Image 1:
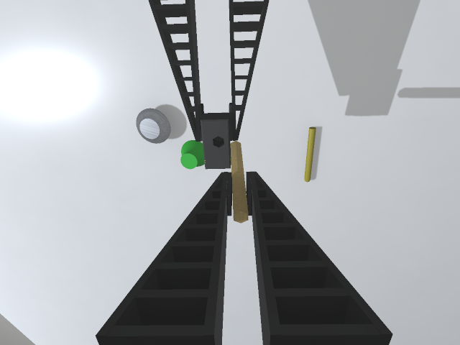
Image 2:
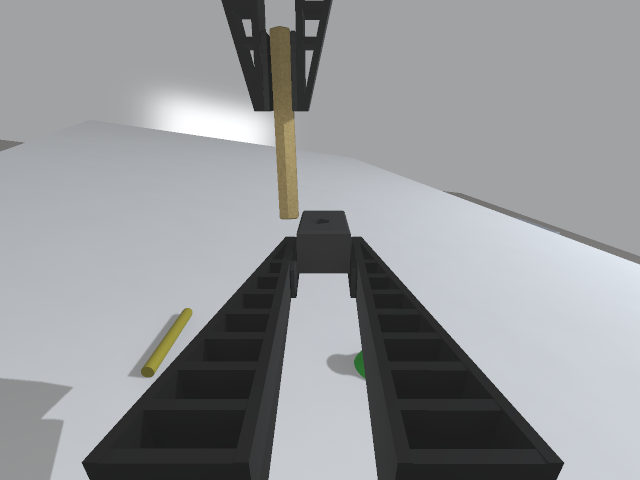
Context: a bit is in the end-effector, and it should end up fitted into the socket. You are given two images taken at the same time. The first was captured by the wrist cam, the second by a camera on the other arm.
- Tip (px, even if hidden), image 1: (235, 145)
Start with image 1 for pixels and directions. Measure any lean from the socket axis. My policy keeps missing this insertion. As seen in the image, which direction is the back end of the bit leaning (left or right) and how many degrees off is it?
Right, 3 degrees
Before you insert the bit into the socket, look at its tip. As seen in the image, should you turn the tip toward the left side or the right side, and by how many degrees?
The right side, 3 degrees
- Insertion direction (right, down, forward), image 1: [0.01, -0.50, 0.86]
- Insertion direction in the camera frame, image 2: [0.00, 0.96, 0.28]
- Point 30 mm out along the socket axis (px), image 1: (215, 161)
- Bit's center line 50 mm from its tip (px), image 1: (238, 190)
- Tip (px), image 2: (289, 218)
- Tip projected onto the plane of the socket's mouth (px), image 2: (289, 219)
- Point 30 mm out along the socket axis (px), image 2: (319, 144)
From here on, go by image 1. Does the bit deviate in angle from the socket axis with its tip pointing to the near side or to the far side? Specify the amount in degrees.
Near side, 6 degrees
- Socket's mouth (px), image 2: (319, 221)
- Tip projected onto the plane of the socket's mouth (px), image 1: (235, 145)
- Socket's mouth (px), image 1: (218, 141)
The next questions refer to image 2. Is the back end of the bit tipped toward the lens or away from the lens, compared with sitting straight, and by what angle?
Away from the lens, 6°
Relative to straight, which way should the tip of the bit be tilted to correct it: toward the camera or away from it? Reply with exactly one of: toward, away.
away
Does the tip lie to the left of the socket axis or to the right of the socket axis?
Left
